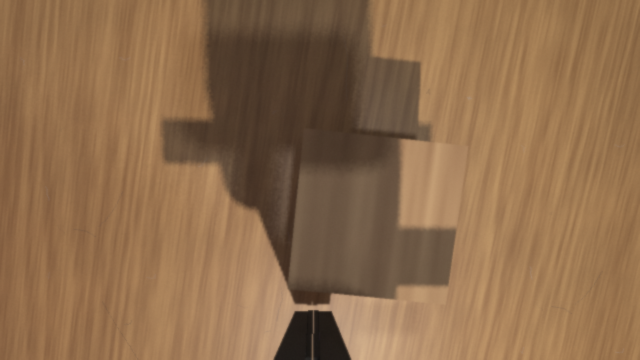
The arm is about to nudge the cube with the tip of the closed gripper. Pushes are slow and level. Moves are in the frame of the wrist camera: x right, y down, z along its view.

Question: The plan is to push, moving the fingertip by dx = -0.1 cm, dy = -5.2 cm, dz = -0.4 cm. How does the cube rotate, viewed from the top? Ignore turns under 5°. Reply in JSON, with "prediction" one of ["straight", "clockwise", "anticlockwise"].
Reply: {"prediction": "clockwise"}

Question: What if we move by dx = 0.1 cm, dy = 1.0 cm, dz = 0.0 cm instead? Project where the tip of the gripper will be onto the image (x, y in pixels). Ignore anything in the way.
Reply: (315, 340)

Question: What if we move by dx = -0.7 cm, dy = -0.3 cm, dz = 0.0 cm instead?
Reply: (295, 310)
